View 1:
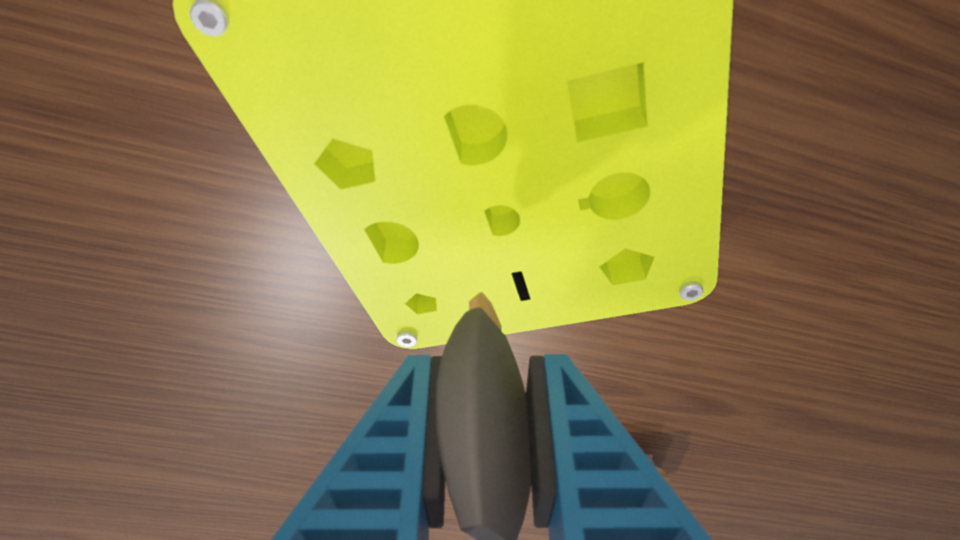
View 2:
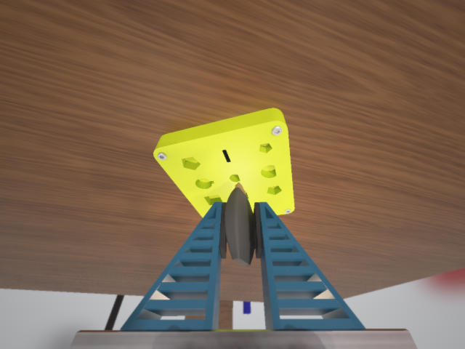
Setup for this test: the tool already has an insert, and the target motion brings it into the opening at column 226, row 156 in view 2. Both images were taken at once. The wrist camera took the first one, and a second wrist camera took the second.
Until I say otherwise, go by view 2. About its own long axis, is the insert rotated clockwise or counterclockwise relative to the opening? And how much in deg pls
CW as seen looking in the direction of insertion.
Counterclockwise, 14°
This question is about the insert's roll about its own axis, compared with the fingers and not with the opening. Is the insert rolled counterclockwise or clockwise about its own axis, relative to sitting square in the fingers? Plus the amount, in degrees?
Counterclockwise, 29°
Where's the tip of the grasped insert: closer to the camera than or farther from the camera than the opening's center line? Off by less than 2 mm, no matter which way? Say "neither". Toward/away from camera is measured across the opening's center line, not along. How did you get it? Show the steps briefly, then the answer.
View 2: tip at (240, 184), opening at (226, 156)
View 1: tip at (485, 297), opening at (521, 286)
Let g be the gap along the axis, d the offset away from view 2's camera, and s the offset to the right in view 2
s ≈ 8.3 mm
In view 2 it looks 15.5 mm out along the axis: 0.66 g + 0.75 d - 0.04 s = 15.5
In view 1 it looks 1.6 mm out along the axis: 0.75 g - 0.65 d - 0.09 s = 1.6
Solving: g = 12.2 mm, d = 10.4 mm
So: Farther
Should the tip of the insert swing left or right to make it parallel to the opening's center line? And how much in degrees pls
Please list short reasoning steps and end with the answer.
Tip at (240, 184)
30 mm back along its center line: (241, 233)
If it were straight, that would be at (241, 233)
The difference has a component of 0.0 px left
At about 2.14 px/mm, that's 0.0 / 2.14 = 0.0 mm
Its back end leans asin(0.0 / 30) = 0° that way
So: 0°
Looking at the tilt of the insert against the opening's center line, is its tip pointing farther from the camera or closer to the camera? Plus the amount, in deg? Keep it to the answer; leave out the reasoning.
0°
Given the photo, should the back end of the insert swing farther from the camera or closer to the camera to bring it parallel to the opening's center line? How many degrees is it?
0°
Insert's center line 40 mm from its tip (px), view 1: (488, 516)
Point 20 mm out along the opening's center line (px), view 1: (526, 364)
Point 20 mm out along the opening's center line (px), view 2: (225, 182)
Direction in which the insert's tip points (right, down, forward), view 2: [0.00, -0.73, 0.68]
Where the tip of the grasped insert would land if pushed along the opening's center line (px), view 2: (240, 169)
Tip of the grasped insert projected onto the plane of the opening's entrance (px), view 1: (484, 251)
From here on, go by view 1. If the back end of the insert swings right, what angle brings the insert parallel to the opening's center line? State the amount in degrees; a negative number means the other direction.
0
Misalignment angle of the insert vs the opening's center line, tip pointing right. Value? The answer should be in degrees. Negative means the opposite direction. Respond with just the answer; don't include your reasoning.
0
